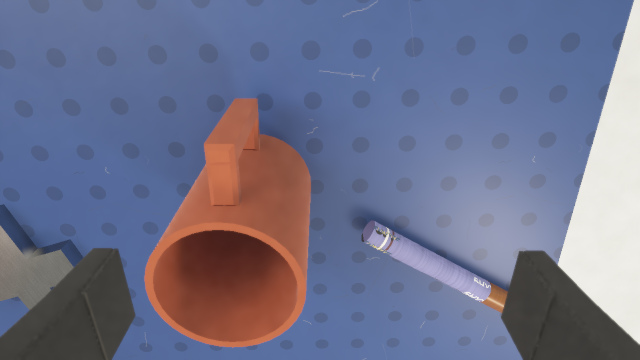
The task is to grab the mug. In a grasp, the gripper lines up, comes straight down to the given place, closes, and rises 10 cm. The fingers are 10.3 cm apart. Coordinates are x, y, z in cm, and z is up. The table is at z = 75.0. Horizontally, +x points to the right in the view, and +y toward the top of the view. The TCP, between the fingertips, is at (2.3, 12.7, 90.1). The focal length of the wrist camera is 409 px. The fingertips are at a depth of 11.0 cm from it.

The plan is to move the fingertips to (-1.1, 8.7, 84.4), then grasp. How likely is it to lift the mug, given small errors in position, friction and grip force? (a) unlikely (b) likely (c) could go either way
b

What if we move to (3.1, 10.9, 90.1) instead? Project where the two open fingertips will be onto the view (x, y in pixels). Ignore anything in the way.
(166, 332) and (521, 334)

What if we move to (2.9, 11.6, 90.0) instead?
(160, 312) and (520, 314)
